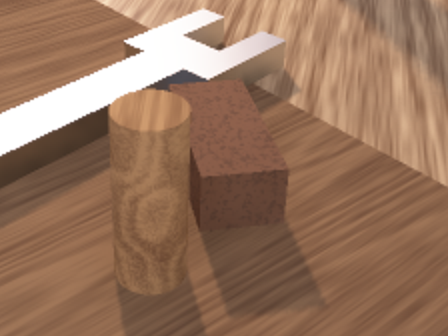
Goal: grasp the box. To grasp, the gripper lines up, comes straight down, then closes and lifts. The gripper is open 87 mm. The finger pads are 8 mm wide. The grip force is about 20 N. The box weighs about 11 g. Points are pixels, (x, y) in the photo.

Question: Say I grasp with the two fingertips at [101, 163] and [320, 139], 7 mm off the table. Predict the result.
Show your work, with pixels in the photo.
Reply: Way in: clear.
The fingers overlap it by 16 mm from their tips.
Width at the pads: 29 mm
Once gripped, the pads press on it head-on.
Weight: about 11 g
Center of mass: [222, 148], 5 mm horizontally from the middle of where it's gripped
The pads can hold that.
Answer: It's held firmly, and lifts cleanly.
